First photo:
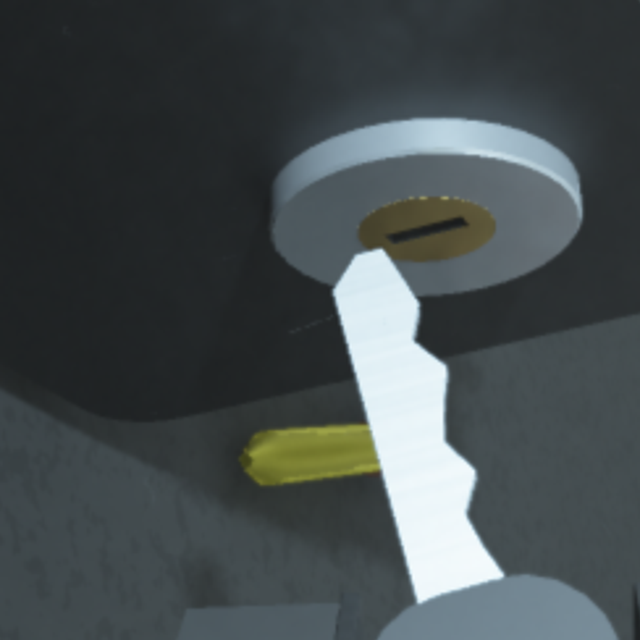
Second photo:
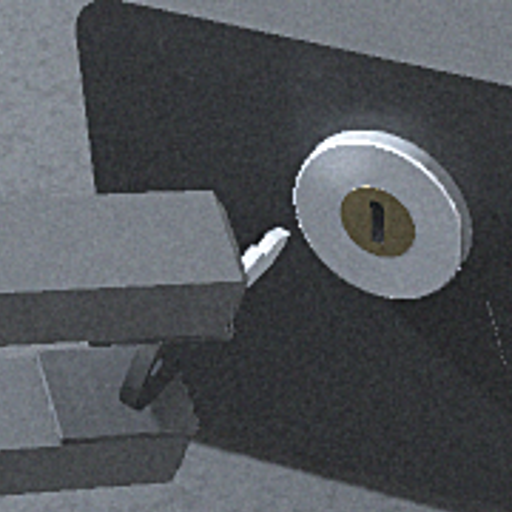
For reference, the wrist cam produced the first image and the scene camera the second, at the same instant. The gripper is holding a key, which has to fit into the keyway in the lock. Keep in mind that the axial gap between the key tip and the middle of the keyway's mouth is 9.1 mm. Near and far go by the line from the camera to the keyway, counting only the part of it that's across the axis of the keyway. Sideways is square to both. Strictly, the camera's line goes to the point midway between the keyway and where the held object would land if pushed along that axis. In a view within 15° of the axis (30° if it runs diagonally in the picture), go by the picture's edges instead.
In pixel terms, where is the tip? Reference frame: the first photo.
(370, 257)
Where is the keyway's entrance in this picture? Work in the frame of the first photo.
(427, 230)
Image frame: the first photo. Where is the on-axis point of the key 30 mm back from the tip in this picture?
(455, 553)
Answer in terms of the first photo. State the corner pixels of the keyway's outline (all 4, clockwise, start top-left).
(383, 235), (461, 215), (470, 225), (393, 244)
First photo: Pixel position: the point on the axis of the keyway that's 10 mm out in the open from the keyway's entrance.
(433, 319)
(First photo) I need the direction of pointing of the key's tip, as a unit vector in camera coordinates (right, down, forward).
[-0.28, -0.85, 0.45]
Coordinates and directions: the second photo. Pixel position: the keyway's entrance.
(377, 222)
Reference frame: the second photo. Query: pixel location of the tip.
(282, 235)
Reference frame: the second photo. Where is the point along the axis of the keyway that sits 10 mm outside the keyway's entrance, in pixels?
(353, 254)
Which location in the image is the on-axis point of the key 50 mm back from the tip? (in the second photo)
(153, 357)
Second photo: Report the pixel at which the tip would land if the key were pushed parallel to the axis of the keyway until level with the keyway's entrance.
(304, 206)
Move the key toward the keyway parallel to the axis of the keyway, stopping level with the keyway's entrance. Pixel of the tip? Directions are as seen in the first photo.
(365, 172)
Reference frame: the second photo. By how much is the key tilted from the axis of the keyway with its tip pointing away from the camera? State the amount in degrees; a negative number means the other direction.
11
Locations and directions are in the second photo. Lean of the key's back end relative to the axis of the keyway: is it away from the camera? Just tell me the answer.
No
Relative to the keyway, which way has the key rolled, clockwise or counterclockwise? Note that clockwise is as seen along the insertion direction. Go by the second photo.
Clockwise
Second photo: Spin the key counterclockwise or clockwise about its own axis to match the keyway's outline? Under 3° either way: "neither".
Counterclockwise
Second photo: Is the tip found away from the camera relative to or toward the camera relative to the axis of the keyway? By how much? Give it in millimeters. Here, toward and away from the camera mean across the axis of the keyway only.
Away, 8 mm
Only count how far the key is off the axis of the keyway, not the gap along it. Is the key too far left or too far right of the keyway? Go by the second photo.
left
